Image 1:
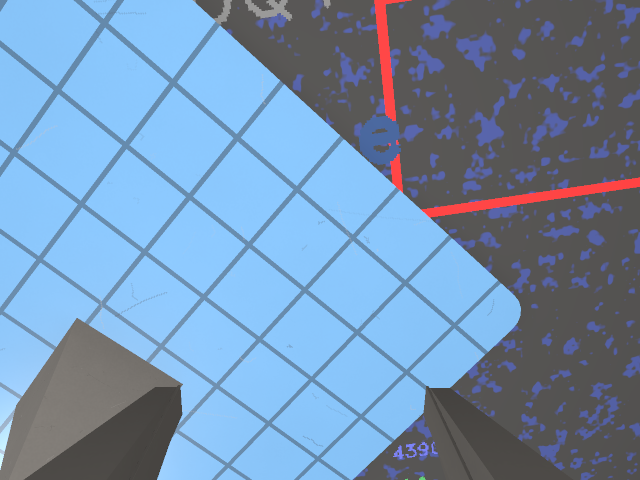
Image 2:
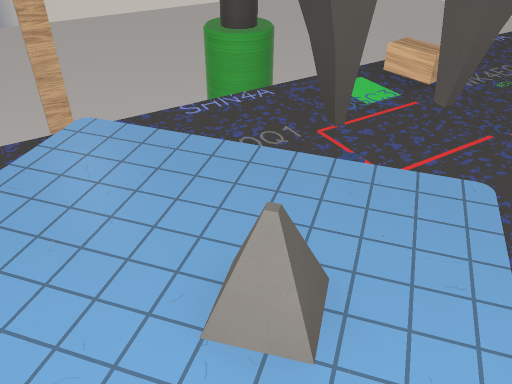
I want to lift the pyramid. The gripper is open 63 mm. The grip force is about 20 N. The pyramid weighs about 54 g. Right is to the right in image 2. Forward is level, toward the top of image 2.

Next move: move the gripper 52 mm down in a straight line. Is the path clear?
Yes
